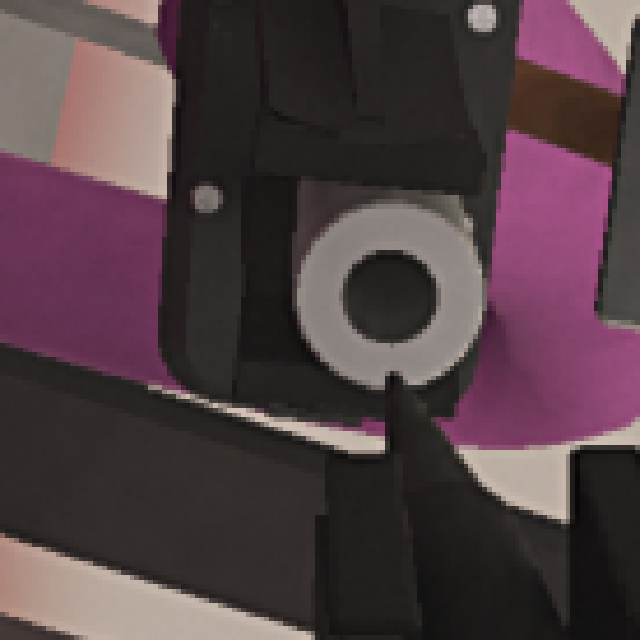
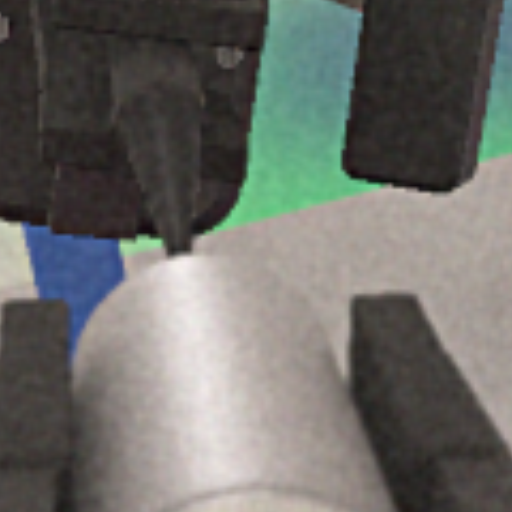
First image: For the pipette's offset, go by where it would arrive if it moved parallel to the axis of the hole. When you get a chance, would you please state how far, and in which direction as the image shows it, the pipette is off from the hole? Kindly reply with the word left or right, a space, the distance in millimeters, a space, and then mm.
left 0.8 mm

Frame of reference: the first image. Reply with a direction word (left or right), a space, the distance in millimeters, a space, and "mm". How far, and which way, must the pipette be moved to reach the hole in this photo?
right 0.8 mm

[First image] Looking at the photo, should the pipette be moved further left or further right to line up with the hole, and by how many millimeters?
Further right, 0.8 mm

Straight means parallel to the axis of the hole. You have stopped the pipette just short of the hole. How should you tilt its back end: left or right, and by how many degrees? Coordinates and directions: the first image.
Left, 3°
